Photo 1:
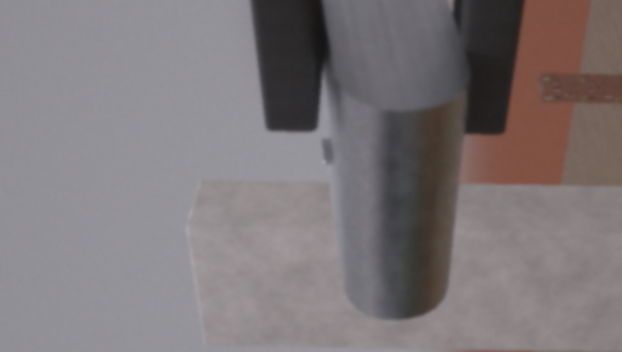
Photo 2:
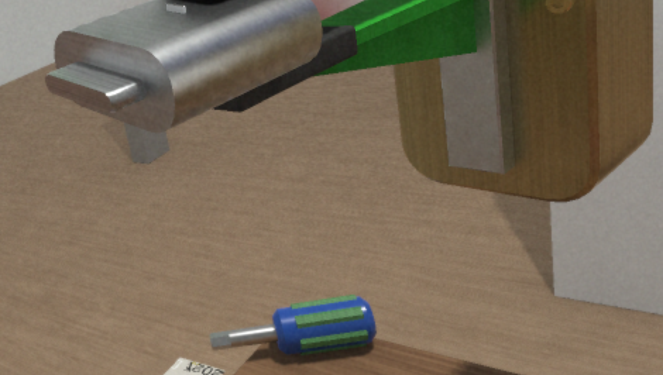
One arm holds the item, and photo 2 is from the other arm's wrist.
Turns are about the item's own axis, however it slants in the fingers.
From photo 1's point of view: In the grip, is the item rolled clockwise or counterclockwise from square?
counterclockwise
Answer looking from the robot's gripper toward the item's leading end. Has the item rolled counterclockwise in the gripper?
yes
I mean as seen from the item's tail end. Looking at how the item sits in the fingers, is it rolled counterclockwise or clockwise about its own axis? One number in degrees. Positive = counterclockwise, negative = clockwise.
9
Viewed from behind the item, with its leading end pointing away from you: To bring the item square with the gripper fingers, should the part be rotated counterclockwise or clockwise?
clockwise
